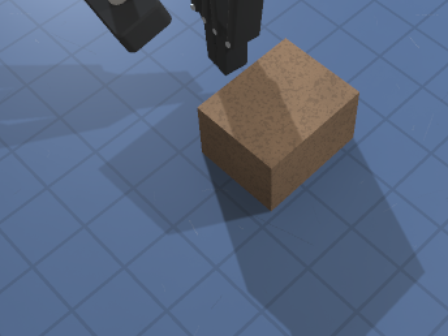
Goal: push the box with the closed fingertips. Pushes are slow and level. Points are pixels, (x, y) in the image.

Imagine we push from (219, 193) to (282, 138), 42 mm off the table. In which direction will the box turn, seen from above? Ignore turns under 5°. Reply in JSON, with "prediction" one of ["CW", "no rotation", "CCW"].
{"prediction": "CCW"}
